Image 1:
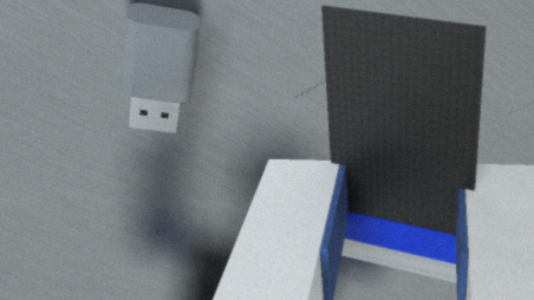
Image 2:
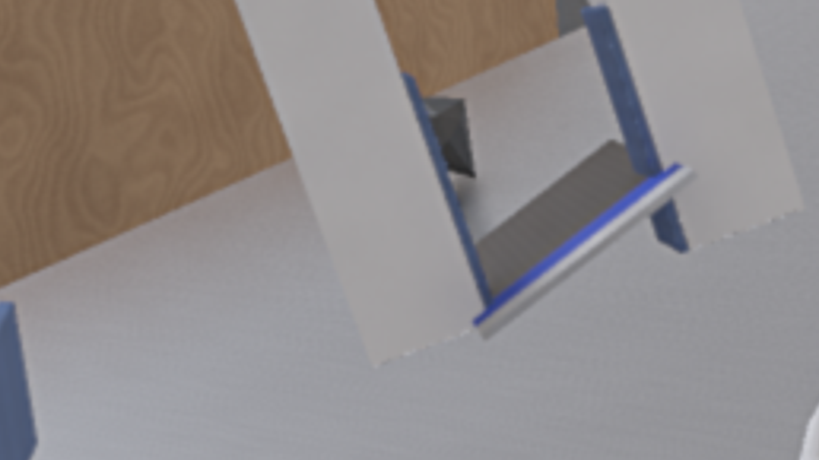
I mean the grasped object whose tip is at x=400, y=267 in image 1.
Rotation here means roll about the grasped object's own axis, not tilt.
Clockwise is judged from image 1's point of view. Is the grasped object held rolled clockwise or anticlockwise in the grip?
clockwise
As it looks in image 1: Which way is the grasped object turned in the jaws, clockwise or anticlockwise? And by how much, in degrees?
clockwise, 18 degrees
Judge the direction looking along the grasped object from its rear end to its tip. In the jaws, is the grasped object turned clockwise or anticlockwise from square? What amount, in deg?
clockwise, 18 degrees
